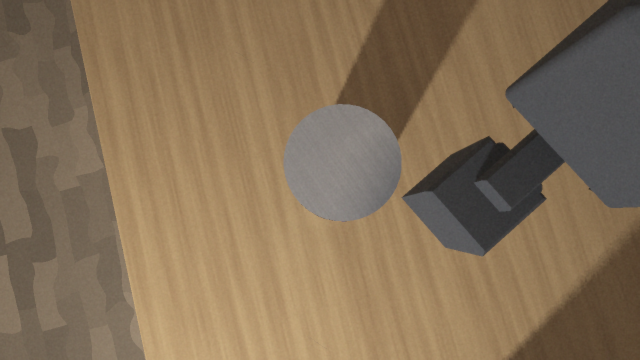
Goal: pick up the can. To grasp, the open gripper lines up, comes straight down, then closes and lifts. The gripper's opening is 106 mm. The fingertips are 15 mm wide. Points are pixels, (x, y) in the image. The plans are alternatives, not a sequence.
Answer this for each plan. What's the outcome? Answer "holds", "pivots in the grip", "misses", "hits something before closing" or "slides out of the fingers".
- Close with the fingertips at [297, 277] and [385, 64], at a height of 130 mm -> holds
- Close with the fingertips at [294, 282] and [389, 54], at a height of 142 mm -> misses
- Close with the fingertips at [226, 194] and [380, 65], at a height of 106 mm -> slides out of the fingers
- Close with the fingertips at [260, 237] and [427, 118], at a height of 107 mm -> holds
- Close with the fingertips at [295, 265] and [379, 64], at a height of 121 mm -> holds
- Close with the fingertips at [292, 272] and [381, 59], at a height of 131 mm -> holds
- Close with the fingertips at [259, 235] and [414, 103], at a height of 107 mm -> holds
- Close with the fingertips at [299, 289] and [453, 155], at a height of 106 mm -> slides out of the fingers
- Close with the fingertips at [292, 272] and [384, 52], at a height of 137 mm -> misses
